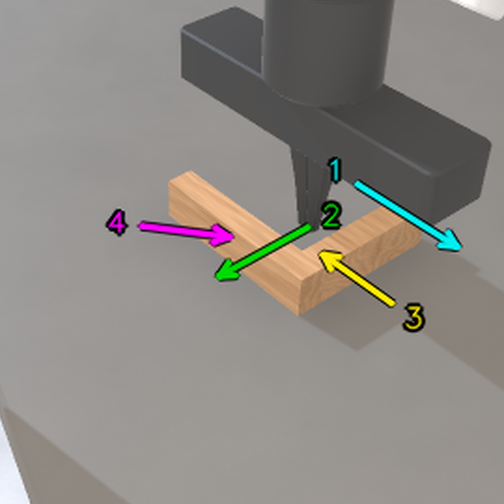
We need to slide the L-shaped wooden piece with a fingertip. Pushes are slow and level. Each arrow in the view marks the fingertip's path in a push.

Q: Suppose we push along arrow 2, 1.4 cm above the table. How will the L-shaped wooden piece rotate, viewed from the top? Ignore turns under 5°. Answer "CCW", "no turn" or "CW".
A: no turn
